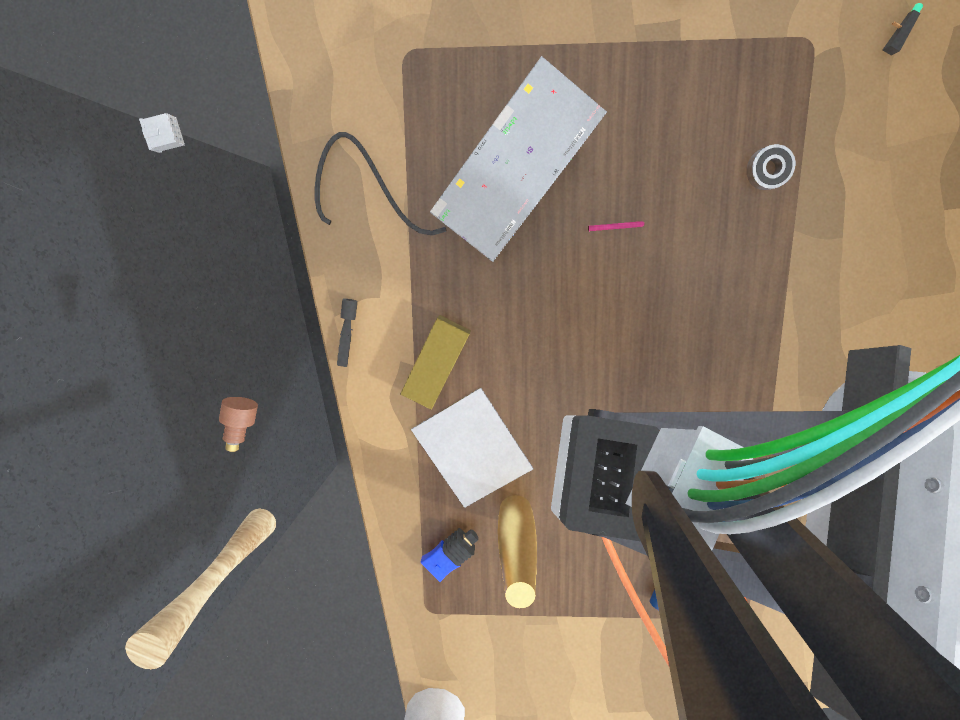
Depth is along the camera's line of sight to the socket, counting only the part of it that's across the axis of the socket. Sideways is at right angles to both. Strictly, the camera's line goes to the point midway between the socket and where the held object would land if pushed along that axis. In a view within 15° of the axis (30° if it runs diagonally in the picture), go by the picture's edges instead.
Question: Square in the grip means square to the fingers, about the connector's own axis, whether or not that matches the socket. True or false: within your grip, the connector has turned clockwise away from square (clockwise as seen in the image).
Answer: True
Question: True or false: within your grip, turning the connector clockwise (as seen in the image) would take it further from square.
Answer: True
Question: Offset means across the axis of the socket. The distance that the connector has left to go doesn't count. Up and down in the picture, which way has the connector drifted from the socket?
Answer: Up
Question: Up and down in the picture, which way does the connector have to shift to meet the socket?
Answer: Down
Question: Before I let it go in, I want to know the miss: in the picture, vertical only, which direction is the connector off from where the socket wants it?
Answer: Up
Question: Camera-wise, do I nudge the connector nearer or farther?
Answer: nearer
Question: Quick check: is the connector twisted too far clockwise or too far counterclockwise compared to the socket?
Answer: clockwise
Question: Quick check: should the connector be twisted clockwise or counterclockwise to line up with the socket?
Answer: counterclockwise
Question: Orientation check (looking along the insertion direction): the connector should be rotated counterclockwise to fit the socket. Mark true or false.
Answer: True
